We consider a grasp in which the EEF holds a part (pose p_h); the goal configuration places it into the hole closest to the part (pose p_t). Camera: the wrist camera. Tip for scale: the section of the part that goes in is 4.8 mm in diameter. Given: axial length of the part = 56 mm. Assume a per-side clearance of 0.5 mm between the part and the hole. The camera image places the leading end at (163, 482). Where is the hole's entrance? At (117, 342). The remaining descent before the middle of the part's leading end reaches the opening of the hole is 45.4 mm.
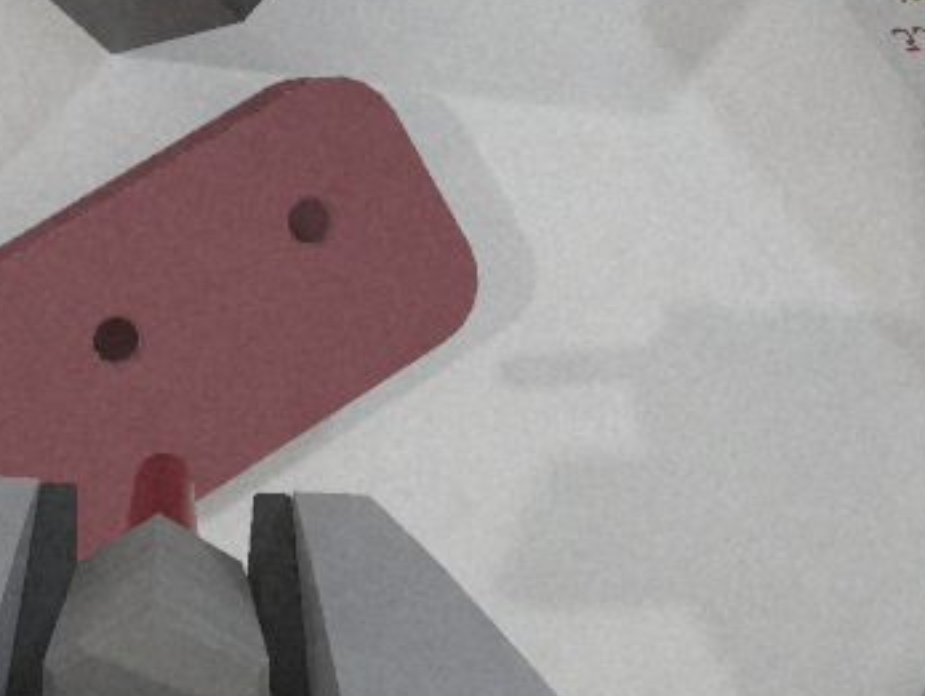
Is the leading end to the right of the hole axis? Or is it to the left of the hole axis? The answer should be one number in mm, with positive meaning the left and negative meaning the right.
1.4

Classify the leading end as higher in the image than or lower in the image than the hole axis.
lower

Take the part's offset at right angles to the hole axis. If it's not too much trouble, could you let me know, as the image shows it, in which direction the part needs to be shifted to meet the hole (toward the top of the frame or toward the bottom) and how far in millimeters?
Toward the top of the frame, 1.8 mm

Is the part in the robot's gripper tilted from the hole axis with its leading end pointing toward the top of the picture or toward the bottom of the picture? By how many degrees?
9.8° down

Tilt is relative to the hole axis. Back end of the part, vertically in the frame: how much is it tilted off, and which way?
9.8°, up

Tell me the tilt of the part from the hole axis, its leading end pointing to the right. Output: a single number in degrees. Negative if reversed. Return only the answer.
9.0

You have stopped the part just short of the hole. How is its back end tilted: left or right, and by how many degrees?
Left, 9.0°

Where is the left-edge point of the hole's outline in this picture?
(93, 342)

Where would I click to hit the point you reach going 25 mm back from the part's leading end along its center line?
(161, 549)

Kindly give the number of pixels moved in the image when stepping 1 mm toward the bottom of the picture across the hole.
8.2

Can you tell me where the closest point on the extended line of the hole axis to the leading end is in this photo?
(179, 460)

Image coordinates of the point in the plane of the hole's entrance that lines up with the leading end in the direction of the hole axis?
(106, 356)
